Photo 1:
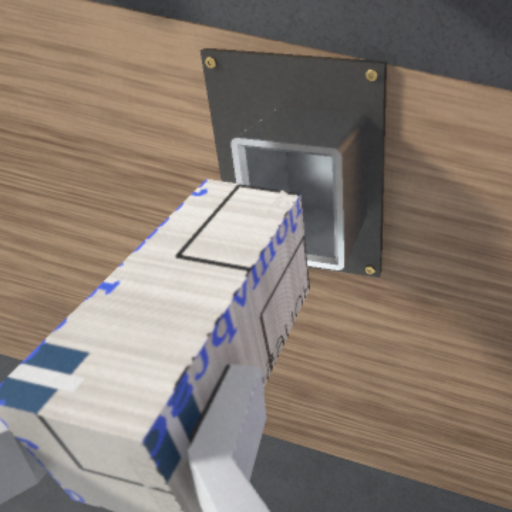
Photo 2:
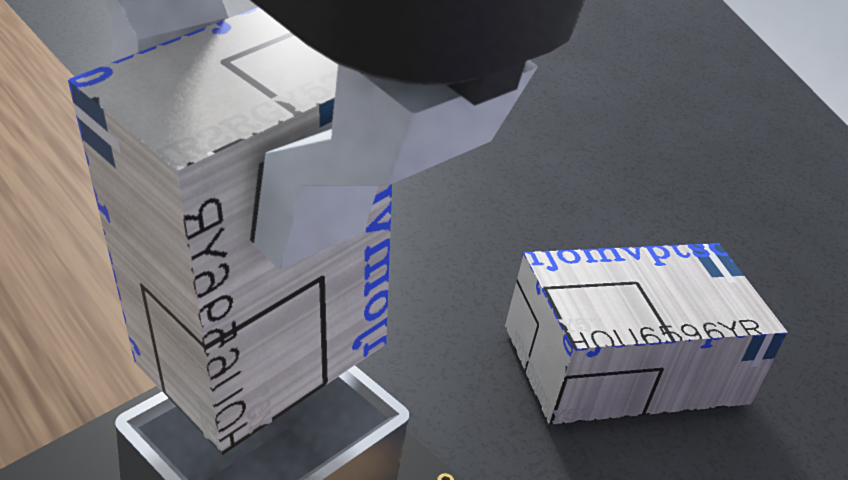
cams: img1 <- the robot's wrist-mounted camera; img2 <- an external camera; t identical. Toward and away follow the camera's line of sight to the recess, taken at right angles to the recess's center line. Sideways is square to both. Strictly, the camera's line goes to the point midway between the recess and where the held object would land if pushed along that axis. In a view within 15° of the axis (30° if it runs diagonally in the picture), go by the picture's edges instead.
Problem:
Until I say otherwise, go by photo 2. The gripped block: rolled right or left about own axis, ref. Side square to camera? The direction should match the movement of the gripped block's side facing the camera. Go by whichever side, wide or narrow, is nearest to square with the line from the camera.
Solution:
Right
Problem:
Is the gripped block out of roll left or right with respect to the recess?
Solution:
Left
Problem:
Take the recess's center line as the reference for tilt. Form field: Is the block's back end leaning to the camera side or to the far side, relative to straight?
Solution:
The back end leans 4° to the camera side.
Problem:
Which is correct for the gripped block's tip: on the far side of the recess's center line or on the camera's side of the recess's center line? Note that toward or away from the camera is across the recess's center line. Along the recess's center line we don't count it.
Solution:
Far side
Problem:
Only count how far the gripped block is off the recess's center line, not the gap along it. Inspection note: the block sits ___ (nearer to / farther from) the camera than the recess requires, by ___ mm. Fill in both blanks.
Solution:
Farther from, 1.5 mm
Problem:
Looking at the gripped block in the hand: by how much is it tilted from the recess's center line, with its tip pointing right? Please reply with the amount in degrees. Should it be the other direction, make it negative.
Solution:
5
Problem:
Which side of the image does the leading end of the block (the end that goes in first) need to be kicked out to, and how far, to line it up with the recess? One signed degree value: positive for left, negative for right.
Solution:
5°
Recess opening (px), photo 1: (290,207)
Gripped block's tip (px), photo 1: (261,237)
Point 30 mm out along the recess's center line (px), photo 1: (256,251)
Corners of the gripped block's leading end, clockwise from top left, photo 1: (206,179), (300,193), (310,288), (229,273)
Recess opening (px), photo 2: (267,417)
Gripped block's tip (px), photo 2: (262,353)
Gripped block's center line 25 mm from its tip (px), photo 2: (255,279)
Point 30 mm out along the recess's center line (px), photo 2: (272,331)
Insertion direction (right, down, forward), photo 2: [-0.14, 0.79, 0.60]
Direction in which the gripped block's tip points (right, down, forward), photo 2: [-0.05, 0.74, 0.67]
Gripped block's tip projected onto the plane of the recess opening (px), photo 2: (259,413)
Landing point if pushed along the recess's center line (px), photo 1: (285,207)
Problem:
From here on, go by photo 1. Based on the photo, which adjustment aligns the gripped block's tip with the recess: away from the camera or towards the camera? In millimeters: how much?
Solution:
1.8 mm towards
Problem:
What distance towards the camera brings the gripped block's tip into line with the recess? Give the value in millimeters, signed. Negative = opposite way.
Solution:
1.8
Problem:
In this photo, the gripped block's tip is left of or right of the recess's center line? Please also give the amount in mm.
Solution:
1.6 mm left
